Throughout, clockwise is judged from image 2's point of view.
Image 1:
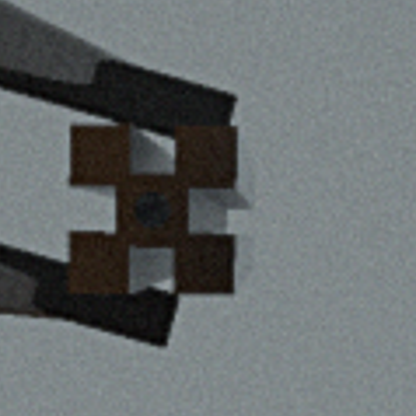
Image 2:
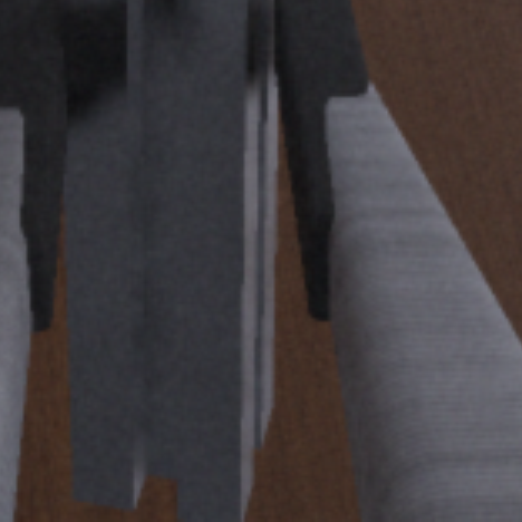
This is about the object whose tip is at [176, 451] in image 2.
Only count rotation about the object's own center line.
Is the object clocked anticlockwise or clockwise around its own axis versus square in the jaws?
clockwise
